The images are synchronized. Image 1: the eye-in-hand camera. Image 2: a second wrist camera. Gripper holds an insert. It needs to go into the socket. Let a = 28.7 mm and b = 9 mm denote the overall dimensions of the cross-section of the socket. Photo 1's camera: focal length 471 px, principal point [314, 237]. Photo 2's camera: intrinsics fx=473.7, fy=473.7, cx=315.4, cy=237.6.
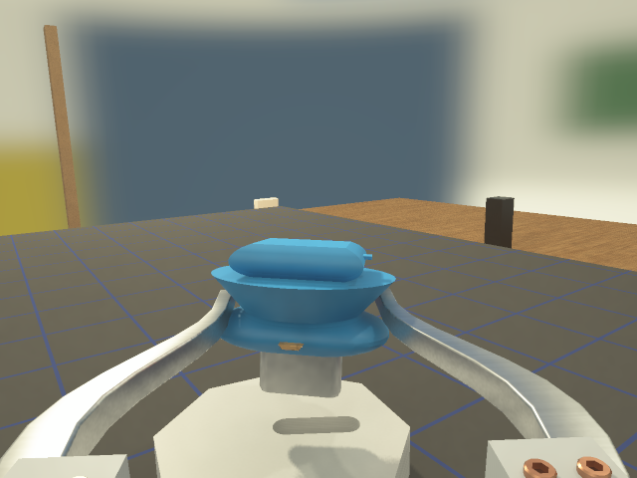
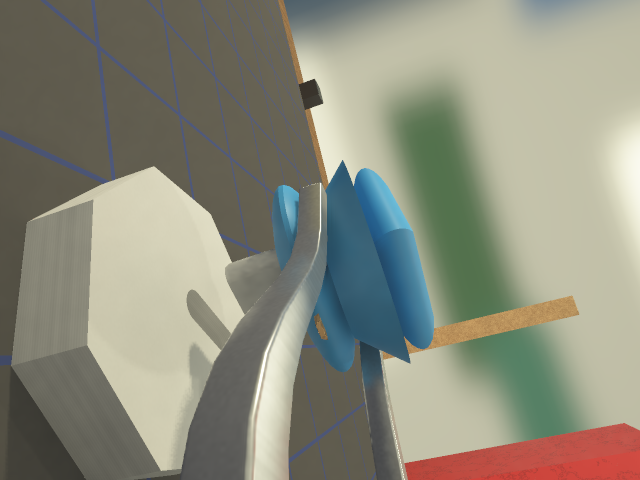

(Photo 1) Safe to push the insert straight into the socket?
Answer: Not yet. Swing the insert's tail end 3° left and 7° closer to the camera, pivoting on its leading end. Roll it 10° counterclockwise, as seen from its tail end. Move the insert 5.1 mm right. Then guide it straight in.

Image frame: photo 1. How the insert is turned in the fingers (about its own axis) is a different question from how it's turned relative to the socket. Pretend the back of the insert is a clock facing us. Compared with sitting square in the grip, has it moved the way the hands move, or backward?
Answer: It has moved the way the hands move, 9°.

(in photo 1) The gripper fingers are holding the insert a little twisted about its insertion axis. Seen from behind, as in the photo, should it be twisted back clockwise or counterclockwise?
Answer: Counterclockwise
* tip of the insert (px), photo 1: [299, 391]
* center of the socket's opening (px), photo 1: [316, 425]
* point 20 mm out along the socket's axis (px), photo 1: [315, 368]
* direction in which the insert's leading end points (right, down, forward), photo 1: [-0.03, 1.00, 0.07]
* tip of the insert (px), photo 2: [243, 304]
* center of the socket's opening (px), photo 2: [212, 325]
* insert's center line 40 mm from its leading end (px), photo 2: [381, 259]
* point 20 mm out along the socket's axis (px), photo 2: [276, 308]
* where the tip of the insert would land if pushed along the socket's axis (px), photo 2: [204, 314]
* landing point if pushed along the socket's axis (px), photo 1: [300, 425]
